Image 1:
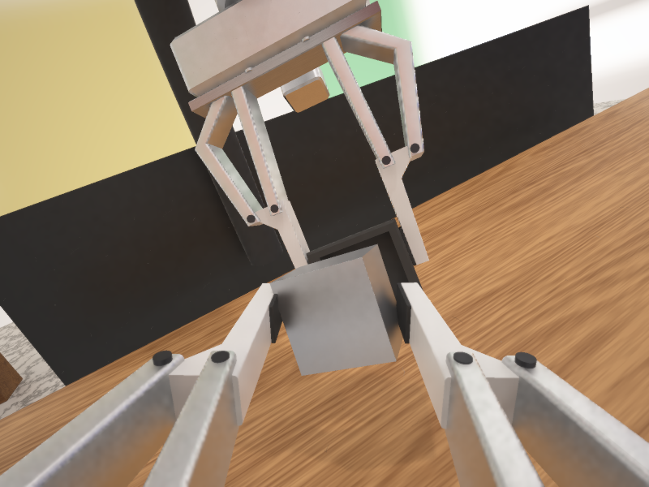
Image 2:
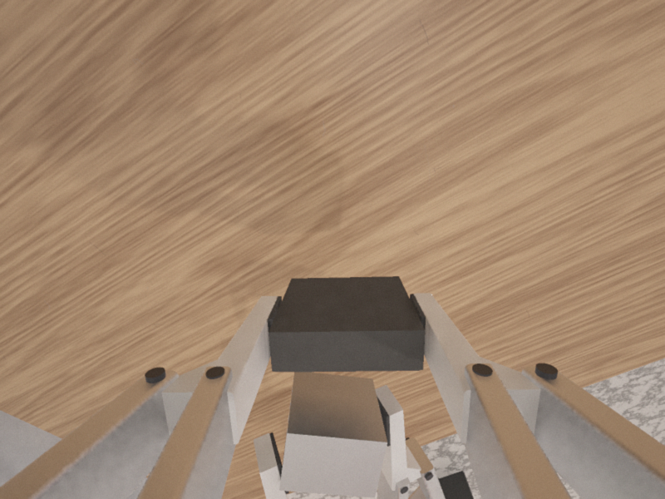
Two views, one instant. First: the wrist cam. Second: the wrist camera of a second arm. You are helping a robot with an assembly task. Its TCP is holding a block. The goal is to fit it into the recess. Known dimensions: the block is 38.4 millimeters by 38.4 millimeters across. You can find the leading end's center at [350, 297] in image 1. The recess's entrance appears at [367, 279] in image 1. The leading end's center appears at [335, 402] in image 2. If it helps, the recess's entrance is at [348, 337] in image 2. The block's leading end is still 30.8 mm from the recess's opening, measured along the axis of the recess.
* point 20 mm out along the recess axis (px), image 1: [364, 287]
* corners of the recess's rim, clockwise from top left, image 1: [319, 257], [388, 231], [416, 301], [346, 325]
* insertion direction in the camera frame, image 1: [0.19, -0.09, 0.98]
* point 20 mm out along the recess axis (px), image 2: [348, 380]
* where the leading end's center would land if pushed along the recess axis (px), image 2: [333, 338]
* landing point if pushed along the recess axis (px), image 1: [356, 282]

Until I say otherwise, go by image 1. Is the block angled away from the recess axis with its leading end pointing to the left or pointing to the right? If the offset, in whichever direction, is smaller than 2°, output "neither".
right

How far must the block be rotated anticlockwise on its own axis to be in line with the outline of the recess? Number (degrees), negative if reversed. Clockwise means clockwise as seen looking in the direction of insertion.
3.5

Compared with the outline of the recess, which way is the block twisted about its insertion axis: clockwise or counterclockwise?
It's twisted clockwise.

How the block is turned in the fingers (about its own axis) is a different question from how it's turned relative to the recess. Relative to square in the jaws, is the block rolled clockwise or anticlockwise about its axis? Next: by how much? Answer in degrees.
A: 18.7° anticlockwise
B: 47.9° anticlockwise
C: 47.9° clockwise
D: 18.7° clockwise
A

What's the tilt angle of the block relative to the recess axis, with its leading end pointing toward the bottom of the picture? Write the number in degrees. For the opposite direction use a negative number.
-4.0

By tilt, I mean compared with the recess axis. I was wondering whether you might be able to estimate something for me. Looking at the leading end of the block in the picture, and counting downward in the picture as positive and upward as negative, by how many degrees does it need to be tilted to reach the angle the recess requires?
+4.0°

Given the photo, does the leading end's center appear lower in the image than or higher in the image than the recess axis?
lower

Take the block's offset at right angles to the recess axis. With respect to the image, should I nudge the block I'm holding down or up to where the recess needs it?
up
